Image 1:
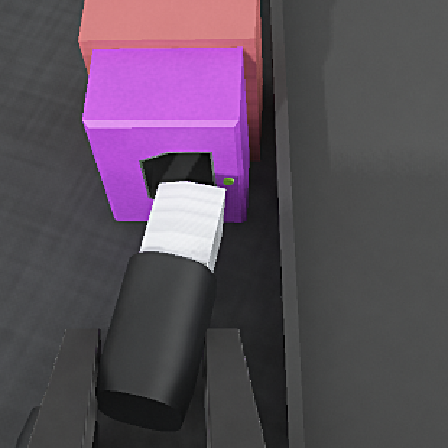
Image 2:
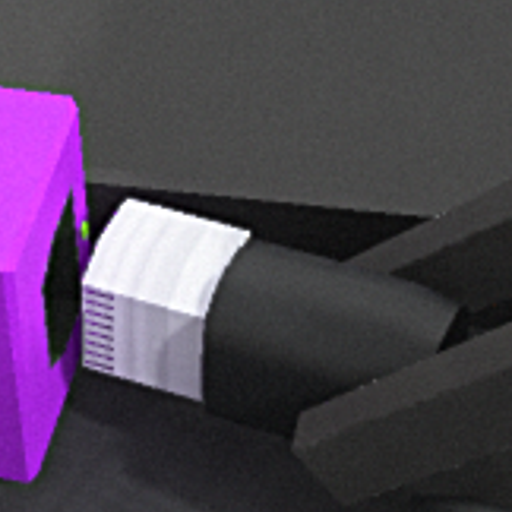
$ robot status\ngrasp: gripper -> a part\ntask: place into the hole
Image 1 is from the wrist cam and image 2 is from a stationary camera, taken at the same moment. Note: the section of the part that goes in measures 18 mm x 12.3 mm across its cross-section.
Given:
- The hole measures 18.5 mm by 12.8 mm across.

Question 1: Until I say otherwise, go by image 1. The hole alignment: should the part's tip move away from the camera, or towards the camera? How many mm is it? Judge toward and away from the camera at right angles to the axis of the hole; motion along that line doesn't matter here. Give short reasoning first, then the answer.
Image 1: tip at [191, 205], hole at [179, 180]
Image 2: tip at [104, 291], hole at [61, 286]
Let g be the gap along the axis, d the offset away from image 1's camera, and s the offset to the right in image 1
s ≈ 2.7 mm
In image 1 it looks 4.6 mm out along the axis: 0.85 g + 0.52 d = 4.6
In image 2 it looks -0.2 mm across the axis (down is positive): 0.76 d - 0.65 s = -0.2
Solving: g = 4.2 mm, d = 2.0 mm
Answer: 2.0 mm towards
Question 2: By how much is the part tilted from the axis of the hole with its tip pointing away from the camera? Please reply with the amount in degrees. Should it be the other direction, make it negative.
-1
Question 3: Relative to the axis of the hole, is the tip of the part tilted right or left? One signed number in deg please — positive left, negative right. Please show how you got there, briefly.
Tip at [191, 205]
30 mm back along its center line: [153, 354]
If it were straight, that would be at [181, 357]
The difference has a component of 27.9 px left
At about 5.83 px/mm, that's 27.9 / 5.83 = 4.8 mm
Its tail end leans asin(4.8 / 30) = 9° that way, so its tip points right
Answer: -9
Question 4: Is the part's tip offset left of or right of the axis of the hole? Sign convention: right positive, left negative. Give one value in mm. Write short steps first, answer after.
Tip at [191, 205], hole at [179, 180]
Gap along the axis ≈ 4.2 mm
Pushed straight in, it lands at [193, 186]
Its miss has a component of 14.1 px right
Scale that way ≈ 5.28 px/mm
Offset = 14.1 / 5.28 = 2.7 mm
Answer: 2.7
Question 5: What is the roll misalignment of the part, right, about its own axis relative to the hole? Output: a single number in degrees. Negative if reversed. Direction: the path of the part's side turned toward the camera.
6
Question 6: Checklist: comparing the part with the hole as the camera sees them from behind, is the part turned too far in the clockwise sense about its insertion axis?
Yes
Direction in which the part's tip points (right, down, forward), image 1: [0.23, -0.85, 0.48]
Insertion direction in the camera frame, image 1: [0.07, -0.86, 0.51]
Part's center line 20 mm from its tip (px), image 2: [268, 338]
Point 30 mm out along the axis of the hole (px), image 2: [324, 326]
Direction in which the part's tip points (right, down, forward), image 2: [-0.88, -0.28, 0.40]
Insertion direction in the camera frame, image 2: [-0.94, -0.16, 0.31]
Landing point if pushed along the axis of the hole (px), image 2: [68, 285]
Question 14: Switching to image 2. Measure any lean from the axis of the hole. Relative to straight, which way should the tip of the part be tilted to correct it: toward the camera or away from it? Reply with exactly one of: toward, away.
toward
